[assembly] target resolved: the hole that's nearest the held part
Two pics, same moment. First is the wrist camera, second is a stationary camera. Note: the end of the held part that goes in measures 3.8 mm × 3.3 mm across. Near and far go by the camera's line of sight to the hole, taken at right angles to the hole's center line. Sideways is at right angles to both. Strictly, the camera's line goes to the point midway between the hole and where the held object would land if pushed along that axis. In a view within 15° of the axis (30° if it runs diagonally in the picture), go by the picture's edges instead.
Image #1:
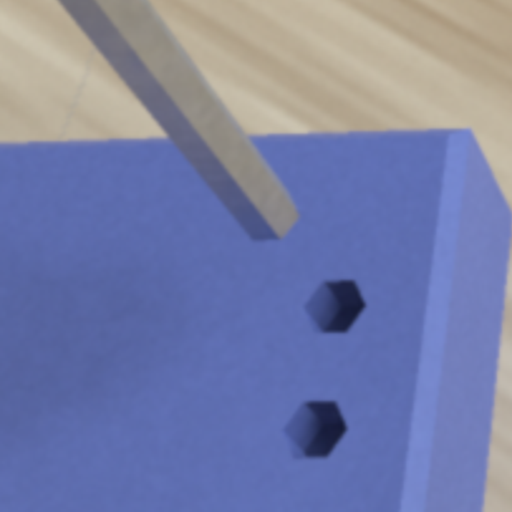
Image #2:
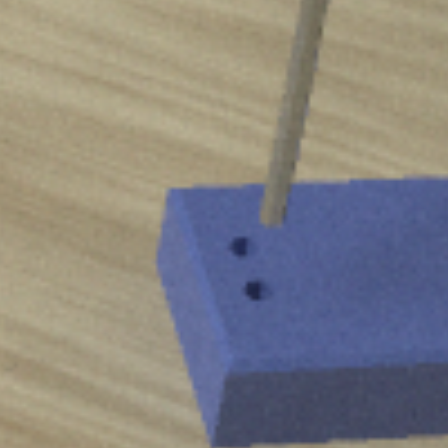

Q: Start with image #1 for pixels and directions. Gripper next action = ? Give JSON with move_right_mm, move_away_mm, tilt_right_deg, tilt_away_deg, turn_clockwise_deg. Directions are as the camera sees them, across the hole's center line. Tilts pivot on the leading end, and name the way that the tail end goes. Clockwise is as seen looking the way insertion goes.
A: {"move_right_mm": -0.3, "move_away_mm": 0.0, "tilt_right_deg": 0, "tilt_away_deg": 0, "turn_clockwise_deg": 0}
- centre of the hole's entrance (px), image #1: (334,306)
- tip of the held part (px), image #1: (272,218)
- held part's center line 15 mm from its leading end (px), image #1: (182,101)
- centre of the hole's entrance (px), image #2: (258,290)
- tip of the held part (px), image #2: (271,220)
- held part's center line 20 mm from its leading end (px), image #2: (293,110)
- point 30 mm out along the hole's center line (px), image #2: (290,130)
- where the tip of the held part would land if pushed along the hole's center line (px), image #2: (257,291)
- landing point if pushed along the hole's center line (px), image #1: (338,303)
